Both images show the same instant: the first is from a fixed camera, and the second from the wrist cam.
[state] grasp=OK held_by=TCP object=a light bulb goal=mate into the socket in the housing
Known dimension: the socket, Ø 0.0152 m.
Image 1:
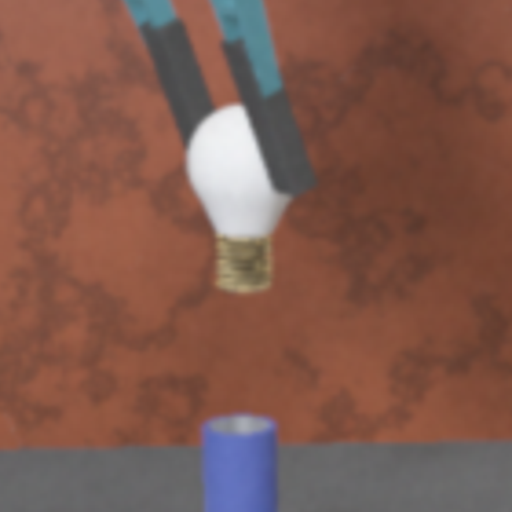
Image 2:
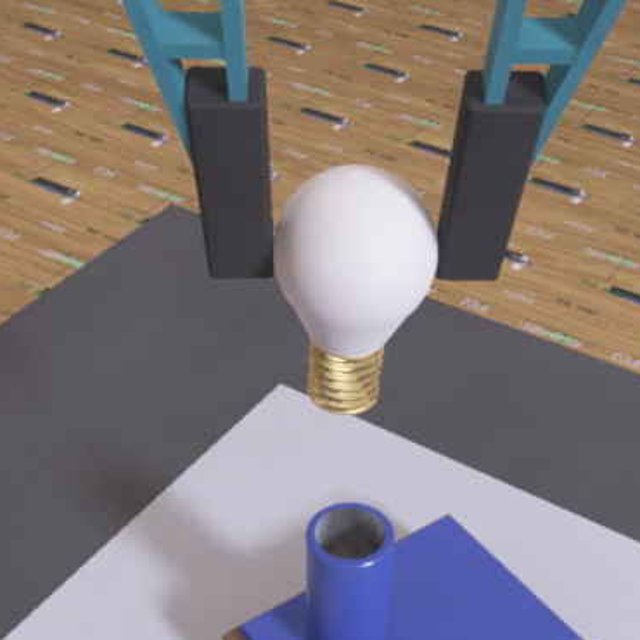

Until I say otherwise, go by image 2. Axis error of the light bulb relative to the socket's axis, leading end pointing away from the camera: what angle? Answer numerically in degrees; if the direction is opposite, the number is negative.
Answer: -0.6
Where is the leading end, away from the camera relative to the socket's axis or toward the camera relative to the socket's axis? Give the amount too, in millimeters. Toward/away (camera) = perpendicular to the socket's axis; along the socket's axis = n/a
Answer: 4.1 mm away
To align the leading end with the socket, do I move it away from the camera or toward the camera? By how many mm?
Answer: 4.1 mm toward
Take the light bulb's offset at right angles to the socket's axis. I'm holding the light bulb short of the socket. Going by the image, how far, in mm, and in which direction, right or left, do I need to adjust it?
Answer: 2.7 mm, right
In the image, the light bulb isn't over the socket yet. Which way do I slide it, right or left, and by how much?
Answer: Right, 2.7 mm
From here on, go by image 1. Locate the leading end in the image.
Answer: (244, 284)
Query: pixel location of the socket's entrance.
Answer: (239, 425)
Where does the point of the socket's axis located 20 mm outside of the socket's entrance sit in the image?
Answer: (237, 348)
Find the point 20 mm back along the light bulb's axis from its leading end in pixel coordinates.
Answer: (244, 206)
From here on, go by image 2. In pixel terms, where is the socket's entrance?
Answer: (350, 533)
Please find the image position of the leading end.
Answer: (342, 393)
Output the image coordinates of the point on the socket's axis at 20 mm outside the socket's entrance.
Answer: (353, 465)
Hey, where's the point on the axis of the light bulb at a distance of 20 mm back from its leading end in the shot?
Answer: (350, 305)
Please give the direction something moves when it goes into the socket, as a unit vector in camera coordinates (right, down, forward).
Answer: [-0.02, 0.68, 0.73]
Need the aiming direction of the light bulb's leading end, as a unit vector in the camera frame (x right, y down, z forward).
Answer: [-0.06, 0.69, 0.73]
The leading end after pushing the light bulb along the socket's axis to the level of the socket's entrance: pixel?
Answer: (338, 518)
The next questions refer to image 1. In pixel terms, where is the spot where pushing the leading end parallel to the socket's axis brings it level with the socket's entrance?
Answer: (248, 420)
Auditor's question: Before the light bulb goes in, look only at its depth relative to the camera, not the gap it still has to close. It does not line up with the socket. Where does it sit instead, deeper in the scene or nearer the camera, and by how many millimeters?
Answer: Deeper in the scene, 4.3 mm
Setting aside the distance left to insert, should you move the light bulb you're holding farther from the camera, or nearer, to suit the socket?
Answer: Nearer
